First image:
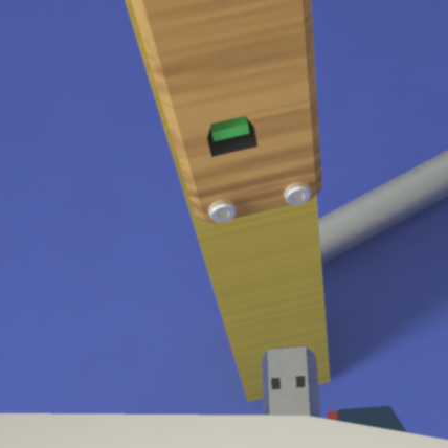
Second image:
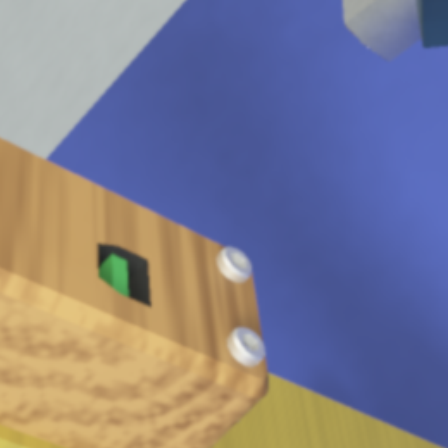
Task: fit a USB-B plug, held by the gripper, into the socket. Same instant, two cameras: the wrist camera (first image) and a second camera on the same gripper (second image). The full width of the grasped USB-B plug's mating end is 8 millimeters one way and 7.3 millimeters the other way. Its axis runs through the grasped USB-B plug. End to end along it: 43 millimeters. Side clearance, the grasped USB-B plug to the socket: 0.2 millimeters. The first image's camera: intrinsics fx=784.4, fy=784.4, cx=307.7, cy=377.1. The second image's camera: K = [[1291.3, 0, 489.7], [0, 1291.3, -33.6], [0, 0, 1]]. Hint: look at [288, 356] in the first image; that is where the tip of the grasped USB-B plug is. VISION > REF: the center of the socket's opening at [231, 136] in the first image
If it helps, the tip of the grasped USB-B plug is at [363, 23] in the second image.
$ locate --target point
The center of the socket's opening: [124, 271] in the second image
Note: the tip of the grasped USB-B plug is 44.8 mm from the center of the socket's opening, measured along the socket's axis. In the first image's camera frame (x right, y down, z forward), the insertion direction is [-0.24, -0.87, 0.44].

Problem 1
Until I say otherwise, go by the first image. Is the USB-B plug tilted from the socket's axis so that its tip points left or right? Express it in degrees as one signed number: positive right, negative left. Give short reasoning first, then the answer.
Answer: Tip at [288, 356]
10 mm back along its center line: [291, 420]
If it were straight, that would be at [304, 416]
The difference has a component of 13.2 px left
At about 6.97 px/mm, that's 13.2 / 6.97 = 1.9 mm
Its back end leans asin(1.9 / 10) = 11° that way, so its tip points right
Answer: 11
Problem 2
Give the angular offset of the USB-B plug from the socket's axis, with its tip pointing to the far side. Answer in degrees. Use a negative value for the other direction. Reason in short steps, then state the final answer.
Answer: If it were straight, the USB-B plug would be seen about 62° from end-on
It's seen about 65° from end-on
Its back end leans 65 - 62 = 3° to the far side, so its tip points to the near side
Answer: -3
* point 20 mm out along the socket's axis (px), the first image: [255, 226]
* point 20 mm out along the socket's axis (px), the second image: [227, 164]
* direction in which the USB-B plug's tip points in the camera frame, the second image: [-0.75, 0.56, 0.34]
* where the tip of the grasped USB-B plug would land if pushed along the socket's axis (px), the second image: [124, 272]
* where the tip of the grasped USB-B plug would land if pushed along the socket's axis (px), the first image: [230, 136]
